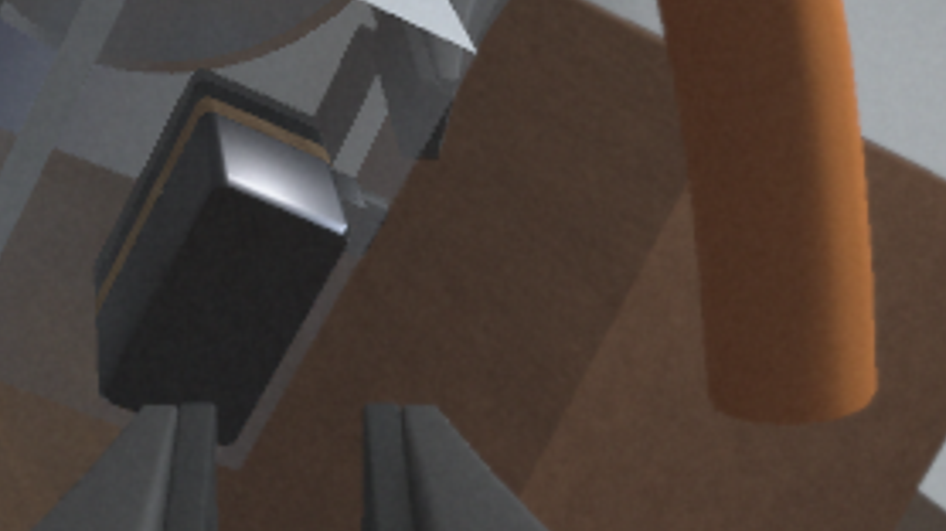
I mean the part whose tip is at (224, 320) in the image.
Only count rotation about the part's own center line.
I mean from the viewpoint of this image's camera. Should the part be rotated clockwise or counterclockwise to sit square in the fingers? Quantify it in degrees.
Counterclockwise, 16.4 degrees
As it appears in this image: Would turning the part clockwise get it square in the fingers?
No
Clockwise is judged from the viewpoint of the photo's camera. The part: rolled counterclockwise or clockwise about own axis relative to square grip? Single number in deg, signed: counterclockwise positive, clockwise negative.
-16.4
